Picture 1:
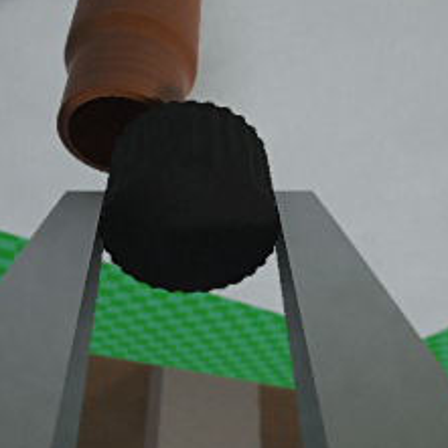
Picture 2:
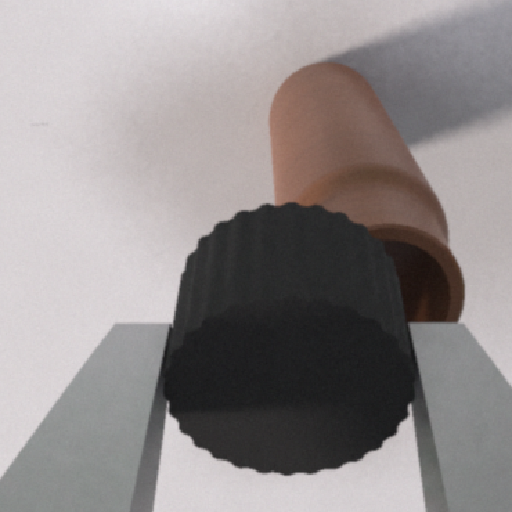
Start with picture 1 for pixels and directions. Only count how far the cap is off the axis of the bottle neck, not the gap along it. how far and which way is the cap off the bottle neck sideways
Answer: 14.5 mm right
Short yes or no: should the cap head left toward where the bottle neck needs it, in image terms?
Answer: Yes
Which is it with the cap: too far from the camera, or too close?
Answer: Too far from the camera, 2.0 mm.
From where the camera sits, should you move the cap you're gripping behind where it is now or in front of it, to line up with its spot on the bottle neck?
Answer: In front
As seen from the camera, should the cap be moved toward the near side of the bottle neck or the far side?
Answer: near
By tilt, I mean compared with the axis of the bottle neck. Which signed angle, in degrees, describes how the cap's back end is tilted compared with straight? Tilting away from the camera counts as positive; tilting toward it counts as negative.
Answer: -11°
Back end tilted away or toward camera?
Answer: toward
